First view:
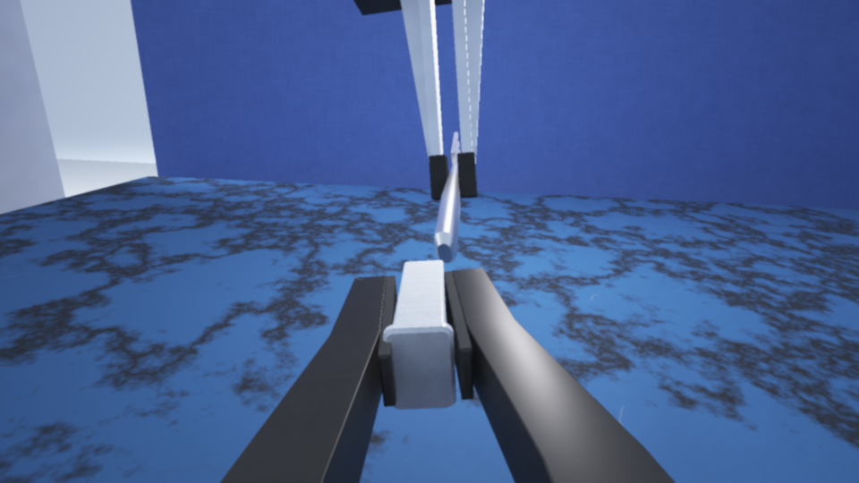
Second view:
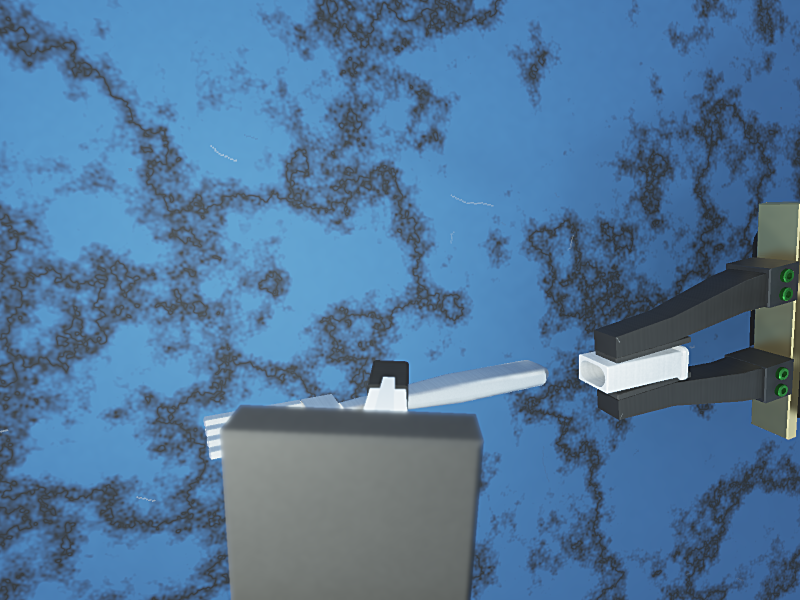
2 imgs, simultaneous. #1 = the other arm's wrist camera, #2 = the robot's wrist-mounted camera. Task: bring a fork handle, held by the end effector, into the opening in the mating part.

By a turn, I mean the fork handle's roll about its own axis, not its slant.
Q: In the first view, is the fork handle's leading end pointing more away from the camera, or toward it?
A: Toward
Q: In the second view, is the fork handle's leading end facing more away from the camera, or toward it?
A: Away
